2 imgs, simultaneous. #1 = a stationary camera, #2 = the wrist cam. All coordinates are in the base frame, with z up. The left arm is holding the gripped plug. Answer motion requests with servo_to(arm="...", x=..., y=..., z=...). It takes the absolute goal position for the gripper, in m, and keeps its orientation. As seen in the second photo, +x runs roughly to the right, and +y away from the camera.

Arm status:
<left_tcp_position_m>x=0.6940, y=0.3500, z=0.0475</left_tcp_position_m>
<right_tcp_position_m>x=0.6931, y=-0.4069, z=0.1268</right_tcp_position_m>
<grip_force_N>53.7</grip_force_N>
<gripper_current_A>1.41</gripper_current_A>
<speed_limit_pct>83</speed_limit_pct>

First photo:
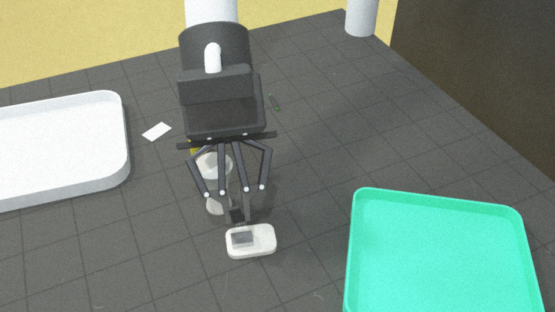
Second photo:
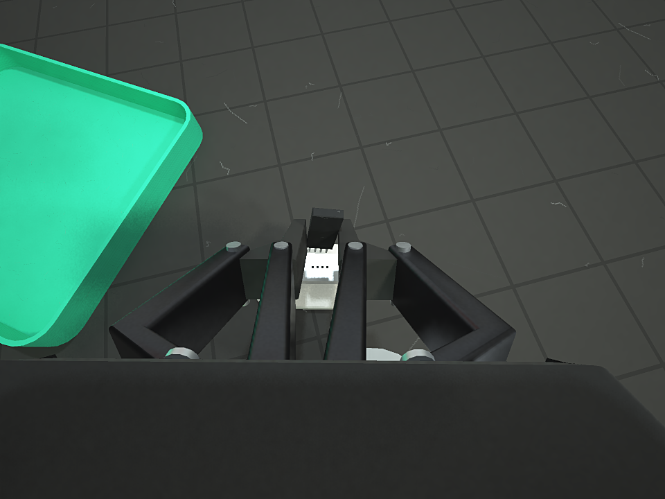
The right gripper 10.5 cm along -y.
servo_to(arm="right", x=0.6931, y=-0.5119, z=0.1268)
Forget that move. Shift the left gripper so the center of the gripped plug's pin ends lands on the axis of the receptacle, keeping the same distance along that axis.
servo_to(arm="left", x=0.6940, y=0.3492, z=0.0475)
